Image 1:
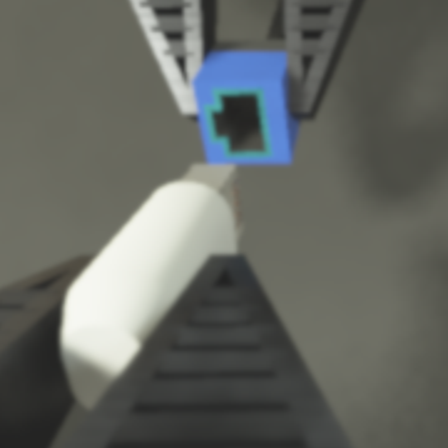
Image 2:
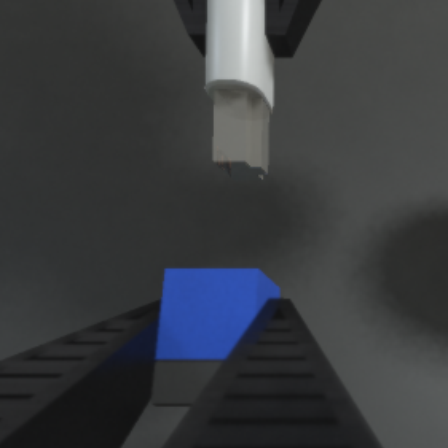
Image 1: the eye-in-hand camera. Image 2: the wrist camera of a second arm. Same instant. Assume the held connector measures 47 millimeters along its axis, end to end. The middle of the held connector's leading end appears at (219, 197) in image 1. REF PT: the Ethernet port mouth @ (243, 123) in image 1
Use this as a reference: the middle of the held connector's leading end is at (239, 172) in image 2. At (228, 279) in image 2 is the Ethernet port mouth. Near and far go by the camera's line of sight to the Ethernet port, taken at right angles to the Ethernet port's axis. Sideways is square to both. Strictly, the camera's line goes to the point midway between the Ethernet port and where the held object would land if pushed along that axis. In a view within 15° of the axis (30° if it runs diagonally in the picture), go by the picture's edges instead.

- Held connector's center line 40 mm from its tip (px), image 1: (133, 333)
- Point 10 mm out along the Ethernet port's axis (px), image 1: (233, 147)
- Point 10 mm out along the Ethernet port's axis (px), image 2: (232, 231)
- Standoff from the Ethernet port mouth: 24.2 mm
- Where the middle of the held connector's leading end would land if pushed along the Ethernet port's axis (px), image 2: (231, 281)
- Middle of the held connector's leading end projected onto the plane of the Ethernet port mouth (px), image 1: (245, 132)

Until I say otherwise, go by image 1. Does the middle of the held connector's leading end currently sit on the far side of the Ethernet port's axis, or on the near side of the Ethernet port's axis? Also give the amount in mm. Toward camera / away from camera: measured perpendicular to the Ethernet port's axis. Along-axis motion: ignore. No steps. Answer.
Far side, 1.6 mm

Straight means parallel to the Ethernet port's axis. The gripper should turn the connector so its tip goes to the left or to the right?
So the tip goes to the left.

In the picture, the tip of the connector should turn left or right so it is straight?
left

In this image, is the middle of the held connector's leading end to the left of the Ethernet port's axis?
No

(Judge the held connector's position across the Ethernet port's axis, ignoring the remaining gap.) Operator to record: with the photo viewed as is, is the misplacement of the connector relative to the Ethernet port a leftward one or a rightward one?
Rightward

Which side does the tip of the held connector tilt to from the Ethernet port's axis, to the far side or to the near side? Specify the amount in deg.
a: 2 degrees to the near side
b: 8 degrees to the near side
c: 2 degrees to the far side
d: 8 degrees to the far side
d

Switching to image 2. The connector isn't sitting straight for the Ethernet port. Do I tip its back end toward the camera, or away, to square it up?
Away

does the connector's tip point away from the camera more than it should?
yes
